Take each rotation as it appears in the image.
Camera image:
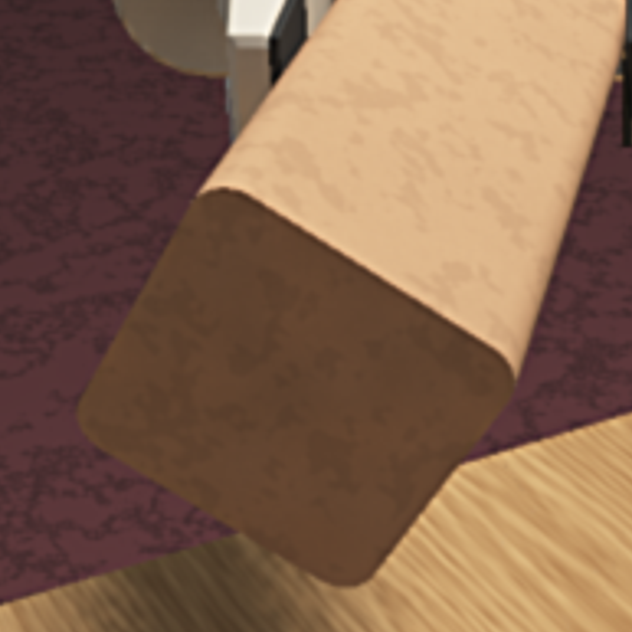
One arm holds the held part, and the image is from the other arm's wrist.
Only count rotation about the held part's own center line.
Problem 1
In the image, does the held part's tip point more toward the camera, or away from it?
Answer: Toward
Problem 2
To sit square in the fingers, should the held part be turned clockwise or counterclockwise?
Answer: Counterclockwise
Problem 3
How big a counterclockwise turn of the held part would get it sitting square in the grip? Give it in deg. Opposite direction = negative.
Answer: +32
